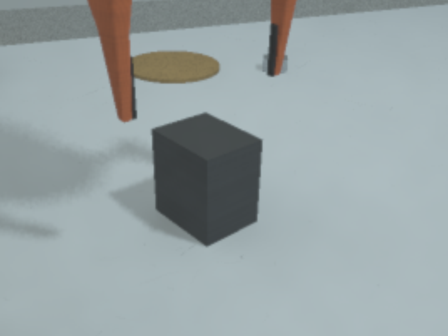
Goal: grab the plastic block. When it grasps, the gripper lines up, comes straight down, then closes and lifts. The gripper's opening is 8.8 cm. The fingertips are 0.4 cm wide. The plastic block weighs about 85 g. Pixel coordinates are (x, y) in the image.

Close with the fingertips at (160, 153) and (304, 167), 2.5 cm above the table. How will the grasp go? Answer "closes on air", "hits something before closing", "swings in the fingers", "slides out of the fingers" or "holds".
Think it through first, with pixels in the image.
Way in: clear.
The fingers overlap it by 2.8 cm from their tips.
They meet a corner or a slope.
That's too steep for friction to hold.
Answer: slides out of the fingers
